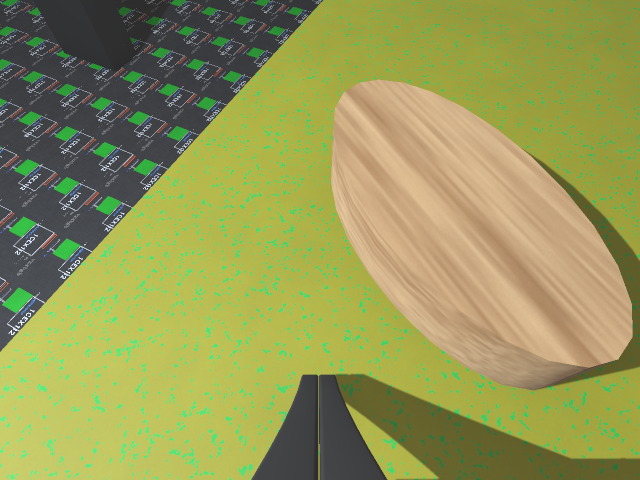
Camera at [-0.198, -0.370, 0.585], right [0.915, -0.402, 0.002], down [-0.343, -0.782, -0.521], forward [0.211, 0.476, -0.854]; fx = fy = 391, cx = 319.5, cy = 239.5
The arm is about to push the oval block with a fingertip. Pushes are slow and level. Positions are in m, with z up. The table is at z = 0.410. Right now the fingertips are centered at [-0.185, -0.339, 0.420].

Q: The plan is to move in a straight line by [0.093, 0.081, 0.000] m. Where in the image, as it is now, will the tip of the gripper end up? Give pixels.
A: [413, 172]

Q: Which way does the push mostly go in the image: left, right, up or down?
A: up

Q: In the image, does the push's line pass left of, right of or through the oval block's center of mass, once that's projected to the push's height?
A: Left of it

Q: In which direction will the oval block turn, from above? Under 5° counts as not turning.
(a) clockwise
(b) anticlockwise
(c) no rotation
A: a
